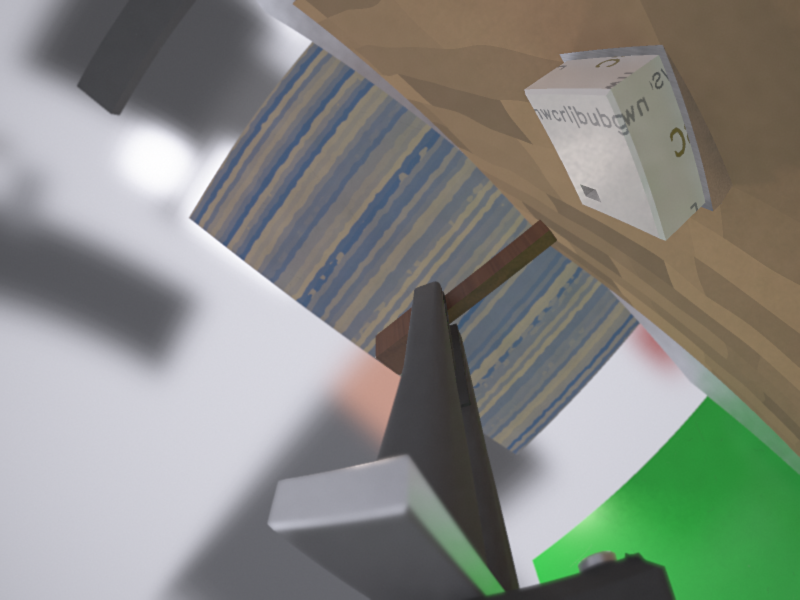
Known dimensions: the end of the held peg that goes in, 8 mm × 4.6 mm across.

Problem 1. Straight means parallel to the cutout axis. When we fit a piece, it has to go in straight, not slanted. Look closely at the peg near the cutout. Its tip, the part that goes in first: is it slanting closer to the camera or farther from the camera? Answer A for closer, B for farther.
A

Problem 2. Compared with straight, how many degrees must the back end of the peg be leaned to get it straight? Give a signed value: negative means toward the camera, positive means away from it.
-13°

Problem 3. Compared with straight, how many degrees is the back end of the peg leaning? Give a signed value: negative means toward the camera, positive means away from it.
+13°
